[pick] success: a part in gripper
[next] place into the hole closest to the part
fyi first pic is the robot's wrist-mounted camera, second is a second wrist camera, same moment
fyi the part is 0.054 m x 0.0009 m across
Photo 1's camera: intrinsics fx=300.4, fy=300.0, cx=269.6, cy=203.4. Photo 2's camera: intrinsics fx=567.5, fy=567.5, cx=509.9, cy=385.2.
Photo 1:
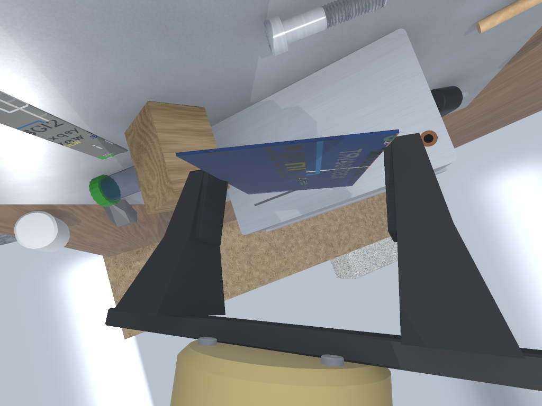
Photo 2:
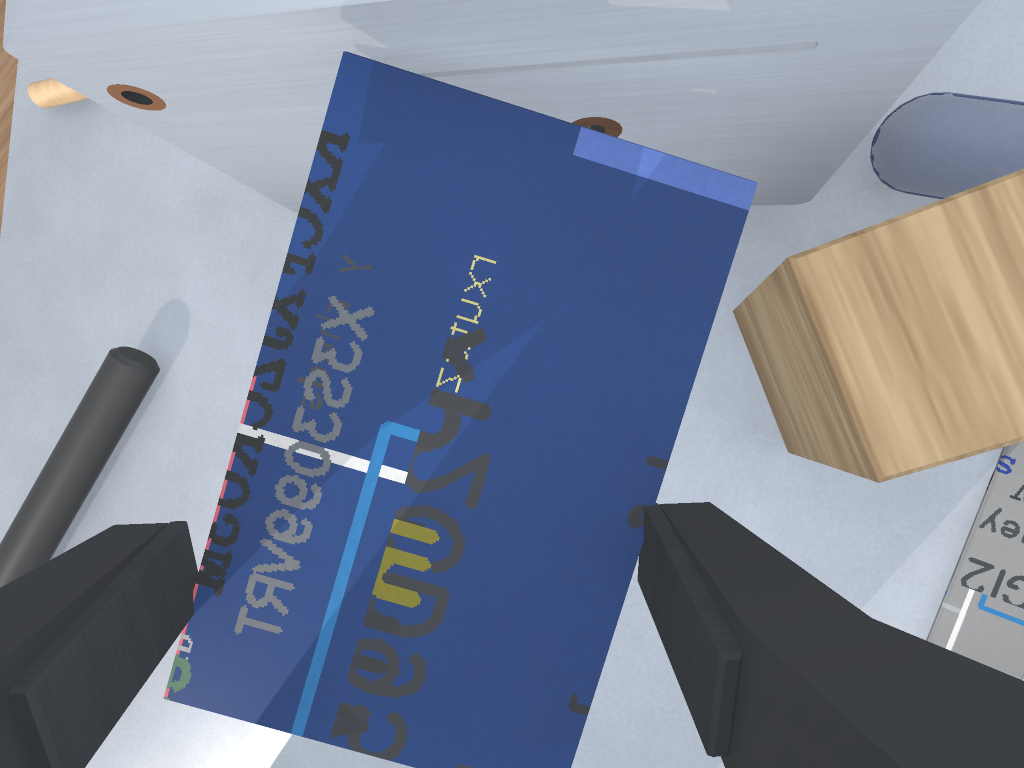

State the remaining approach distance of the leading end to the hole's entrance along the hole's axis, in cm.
0.8 cm

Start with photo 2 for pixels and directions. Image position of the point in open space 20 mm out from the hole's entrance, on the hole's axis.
(575, 219)

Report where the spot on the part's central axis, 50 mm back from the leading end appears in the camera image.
(440, 496)

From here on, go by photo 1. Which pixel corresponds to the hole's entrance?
(296, 189)

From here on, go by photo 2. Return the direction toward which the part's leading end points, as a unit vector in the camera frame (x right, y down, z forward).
[0.29, -0.96, -0.05]

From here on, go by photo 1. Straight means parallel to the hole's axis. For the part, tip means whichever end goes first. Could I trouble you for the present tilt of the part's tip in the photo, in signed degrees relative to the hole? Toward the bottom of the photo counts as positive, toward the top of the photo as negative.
+7°

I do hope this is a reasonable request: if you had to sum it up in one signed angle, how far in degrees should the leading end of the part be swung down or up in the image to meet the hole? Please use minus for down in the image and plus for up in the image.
+7°

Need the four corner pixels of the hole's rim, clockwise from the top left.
(255, 203), (341, 170), (342, 172), (256, 205)

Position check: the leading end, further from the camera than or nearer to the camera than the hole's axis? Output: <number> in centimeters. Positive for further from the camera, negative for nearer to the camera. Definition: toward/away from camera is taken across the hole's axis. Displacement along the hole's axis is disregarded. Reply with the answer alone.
-0.4

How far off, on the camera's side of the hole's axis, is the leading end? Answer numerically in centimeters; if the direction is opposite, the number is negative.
0.4

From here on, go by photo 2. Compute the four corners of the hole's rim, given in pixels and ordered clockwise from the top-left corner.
(391, 75), (808, 43), (805, 49), (394, 80)

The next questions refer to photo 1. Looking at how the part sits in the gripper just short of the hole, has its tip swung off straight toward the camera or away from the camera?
Its tip has swung 12° away from the camera.

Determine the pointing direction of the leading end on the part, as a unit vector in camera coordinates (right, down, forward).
[0.14, 0.08, 0.99]

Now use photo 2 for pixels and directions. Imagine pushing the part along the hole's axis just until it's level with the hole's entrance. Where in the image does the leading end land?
(556, 57)

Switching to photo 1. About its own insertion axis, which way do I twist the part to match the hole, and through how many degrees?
Counterclockwise, through 15 degrees.

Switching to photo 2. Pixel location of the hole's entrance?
(583, 63)

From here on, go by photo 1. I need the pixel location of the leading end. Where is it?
(299, 189)

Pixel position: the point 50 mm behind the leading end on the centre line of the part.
(292, 171)

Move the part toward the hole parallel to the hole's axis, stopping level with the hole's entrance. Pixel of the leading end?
(303, 189)

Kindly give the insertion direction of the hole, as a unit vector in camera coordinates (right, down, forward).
[0.37, -0.01, 0.93]

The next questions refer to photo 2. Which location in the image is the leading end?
(553, 118)
